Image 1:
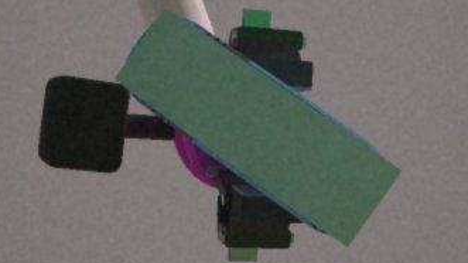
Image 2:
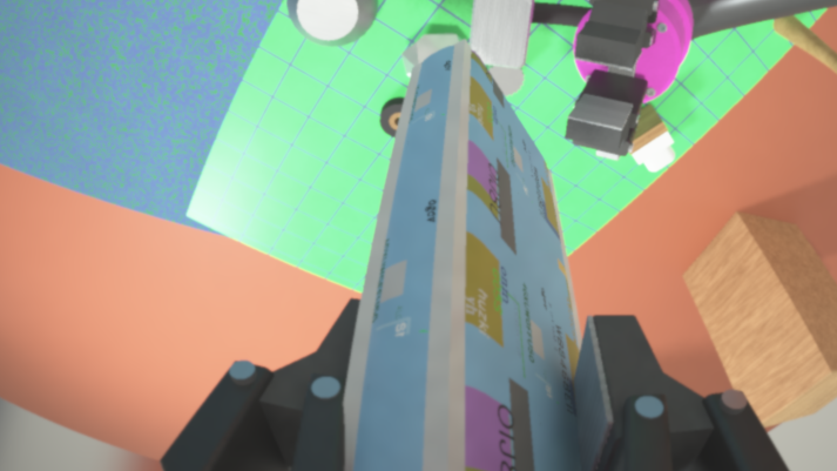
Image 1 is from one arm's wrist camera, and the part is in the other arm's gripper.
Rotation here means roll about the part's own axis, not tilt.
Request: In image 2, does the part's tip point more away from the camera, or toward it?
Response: Away
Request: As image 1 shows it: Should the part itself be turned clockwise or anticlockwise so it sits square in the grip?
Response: Anticlockwise
